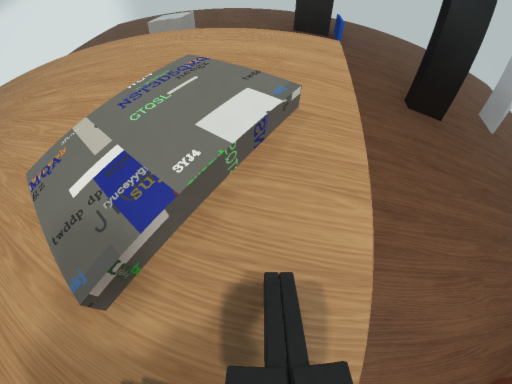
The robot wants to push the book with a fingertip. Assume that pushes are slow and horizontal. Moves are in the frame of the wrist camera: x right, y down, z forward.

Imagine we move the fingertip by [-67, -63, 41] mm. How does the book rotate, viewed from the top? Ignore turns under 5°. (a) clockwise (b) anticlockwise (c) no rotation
c
